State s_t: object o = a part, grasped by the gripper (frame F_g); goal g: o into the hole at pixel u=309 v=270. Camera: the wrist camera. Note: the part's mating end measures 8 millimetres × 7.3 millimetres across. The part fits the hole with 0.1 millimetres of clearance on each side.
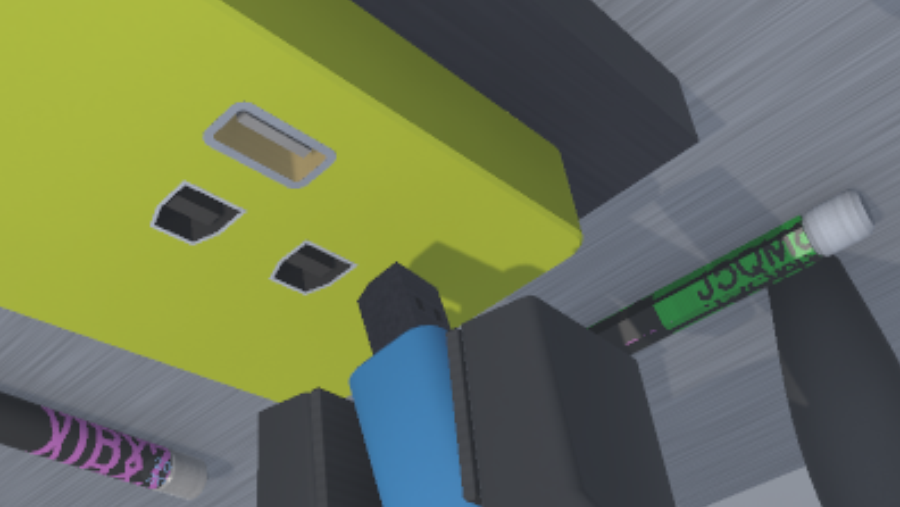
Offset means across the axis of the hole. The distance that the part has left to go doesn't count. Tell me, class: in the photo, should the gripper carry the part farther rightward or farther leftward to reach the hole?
It should carry it farther leftward.
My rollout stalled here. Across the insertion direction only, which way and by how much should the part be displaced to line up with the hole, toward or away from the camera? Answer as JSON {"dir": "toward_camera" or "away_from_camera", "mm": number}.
{"dir": "away_from_camera", "mm": 3.5}
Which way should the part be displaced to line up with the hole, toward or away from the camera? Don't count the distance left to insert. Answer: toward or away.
away
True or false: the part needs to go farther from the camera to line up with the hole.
True
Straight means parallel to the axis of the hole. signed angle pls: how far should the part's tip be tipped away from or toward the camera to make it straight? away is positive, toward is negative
-6.0°
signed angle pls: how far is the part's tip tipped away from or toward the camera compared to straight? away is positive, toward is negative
+6.0°
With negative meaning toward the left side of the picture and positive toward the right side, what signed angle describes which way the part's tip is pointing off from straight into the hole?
-4.9°
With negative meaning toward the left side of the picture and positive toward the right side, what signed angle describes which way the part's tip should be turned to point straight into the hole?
+4.9°
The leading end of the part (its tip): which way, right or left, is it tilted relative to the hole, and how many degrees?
Left, 4.9°
